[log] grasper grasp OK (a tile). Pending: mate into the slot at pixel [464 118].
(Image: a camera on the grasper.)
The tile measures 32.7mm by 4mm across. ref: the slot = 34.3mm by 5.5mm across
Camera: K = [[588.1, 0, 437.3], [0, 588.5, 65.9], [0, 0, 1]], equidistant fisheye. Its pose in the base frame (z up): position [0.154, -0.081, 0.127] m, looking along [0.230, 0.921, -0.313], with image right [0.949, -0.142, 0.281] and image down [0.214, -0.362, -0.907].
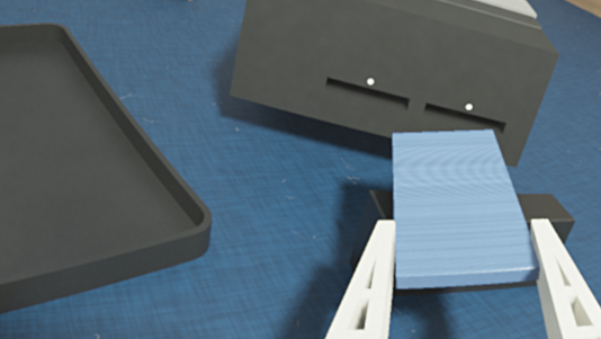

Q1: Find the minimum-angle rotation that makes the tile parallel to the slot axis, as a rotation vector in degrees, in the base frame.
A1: [0, 0, -2]
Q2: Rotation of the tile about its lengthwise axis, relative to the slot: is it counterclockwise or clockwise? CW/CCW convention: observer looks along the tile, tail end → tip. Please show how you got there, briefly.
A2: Across its tip, its midline runs from (393, 138) to (492, 135)
Matched to the slot, that would run from (394, 125) to (489, 147)
So it's rolled about 16° counterclockwise
Answer: Counterclockwise
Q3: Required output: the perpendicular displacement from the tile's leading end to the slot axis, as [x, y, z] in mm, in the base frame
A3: [14.2, -1.6, -9.8]
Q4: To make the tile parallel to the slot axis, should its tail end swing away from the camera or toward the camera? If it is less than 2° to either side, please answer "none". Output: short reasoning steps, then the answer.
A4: Tip at (442, 137)
50 mm back along its center line: (459, 226)
If it were straight, that would be at (451, 224)
The difference has a component of 3.0 px away from the camera
At about 3.18 px/mm, that's 3.0 / 3.18 = 0.9 mm
Its tail end leans asin(0.9 / 50) = 1° that way, so its tip points toward the camera
Answer: none
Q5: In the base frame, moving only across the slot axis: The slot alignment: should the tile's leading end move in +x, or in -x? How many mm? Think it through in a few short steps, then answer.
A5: Move right ≈ 8.9 mm, along [0.90, -0.10, 0.42]
Move away from the camera ≈ 14.9 mm, along [0.41, -0.05, -0.91]
x: 8.9 × 0.9 + 14.9 × 0.41 = 14.1 mm
Answer: 14.1 mm +x
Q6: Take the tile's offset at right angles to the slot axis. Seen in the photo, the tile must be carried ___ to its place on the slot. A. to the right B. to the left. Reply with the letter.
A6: A
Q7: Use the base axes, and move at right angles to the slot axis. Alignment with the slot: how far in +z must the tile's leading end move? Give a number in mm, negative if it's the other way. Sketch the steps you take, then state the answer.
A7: Move right ≈ 8.9 mm, along [0.90, -0.10, 0.42]
Move away from the camera ≈ 14.9 mm, along [0.41, -0.05, -0.91]
z: 8.9 × 0.42 + 14.9 × -0.91 = -9.8 mm
Answer: -9.8
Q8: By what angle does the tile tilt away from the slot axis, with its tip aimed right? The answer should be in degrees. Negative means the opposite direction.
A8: -2
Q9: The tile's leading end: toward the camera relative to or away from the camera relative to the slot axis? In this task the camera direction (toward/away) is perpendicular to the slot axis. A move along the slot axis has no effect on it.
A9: Toward
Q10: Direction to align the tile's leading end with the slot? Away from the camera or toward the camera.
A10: Away
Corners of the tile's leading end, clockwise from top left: (392, 133), (492, 129), (491, 140), (393, 143)
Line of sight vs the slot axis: 25°
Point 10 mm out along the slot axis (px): (467, 129)
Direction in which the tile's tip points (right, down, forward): [-0.08, -0.35, 0.93]
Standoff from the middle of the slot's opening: 43.0 mm
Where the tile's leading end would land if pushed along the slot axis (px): (437, 88)
